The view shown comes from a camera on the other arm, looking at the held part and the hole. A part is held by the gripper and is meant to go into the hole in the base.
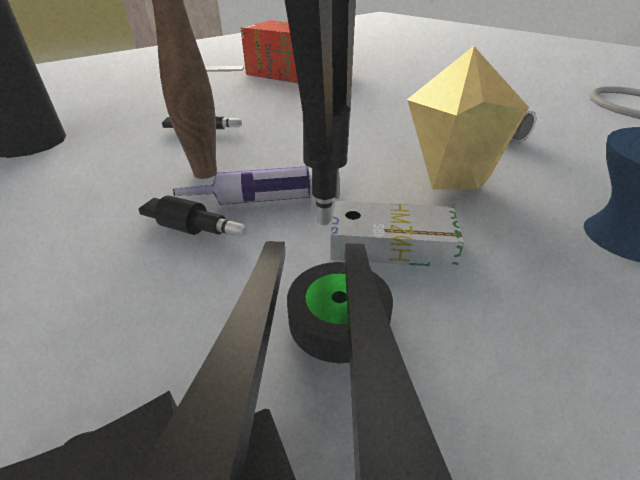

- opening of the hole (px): (352, 215)
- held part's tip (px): (323, 222)
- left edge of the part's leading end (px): (318, 222)
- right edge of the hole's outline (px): (360, 215)
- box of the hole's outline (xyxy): [345, 210, 360, 219]
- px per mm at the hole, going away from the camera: 1.2
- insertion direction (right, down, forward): [0.01, 0.79, 0.62]
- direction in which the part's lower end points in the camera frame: [-0.01, 0.81, 0.59]
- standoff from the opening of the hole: 10 mm
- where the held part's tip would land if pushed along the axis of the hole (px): (323, 241)
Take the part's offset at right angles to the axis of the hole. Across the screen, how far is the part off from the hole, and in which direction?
13 mm to the left
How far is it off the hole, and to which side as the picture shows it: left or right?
13 mm to the left
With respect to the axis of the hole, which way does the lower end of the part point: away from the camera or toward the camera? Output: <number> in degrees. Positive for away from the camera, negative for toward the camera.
-2
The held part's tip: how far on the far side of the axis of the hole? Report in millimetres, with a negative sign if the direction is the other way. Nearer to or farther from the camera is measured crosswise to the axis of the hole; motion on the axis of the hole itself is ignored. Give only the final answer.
-21
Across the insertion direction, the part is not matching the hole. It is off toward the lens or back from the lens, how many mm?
Toward the lens, 21 mm.
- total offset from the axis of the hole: 25 mm
